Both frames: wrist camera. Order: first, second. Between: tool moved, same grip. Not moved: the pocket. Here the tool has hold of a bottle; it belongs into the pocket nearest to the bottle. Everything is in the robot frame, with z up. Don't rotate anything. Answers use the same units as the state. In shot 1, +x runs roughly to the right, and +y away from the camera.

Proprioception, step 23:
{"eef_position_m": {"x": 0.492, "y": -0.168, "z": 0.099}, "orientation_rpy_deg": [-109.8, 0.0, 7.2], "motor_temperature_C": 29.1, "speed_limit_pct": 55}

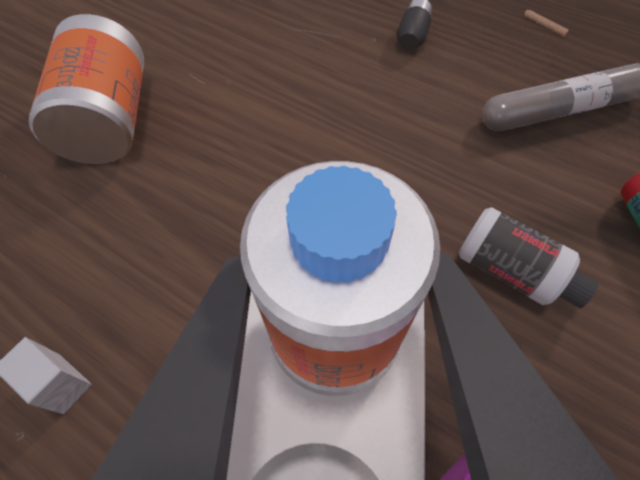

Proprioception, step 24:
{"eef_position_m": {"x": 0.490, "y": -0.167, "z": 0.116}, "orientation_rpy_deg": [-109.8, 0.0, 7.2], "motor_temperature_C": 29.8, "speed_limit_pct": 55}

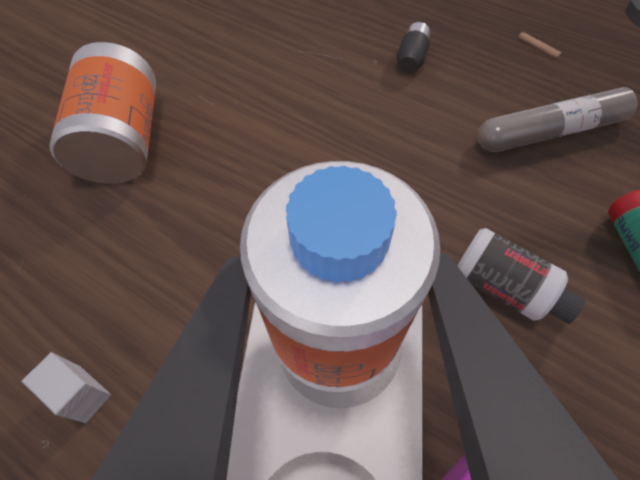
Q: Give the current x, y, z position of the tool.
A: {"x": 0.490, "y": -0.167, "z": 0.116}
